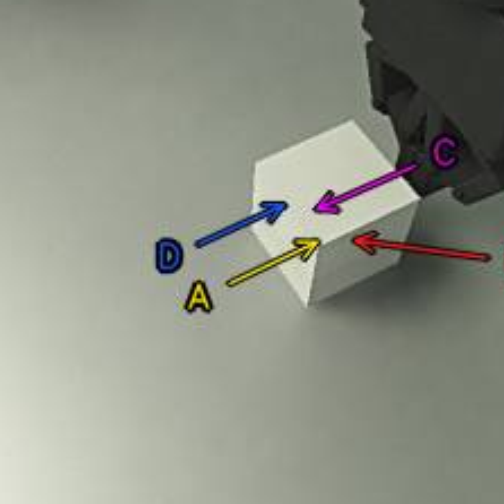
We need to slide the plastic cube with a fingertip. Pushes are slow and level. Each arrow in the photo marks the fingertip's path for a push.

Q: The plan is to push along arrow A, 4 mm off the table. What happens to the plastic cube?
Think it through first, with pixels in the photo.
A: The push goes from [229, 283] to [316, 242].
In the photo, it goes mostly right.
The center of mass is at [329, 214]. Projected to the push's height, it's at [324, 238].
The push's line passes through the center of mass.
Pushing right, through the center of mass, slides it with almost no turn.
Answer: It slides along with almost no turn.
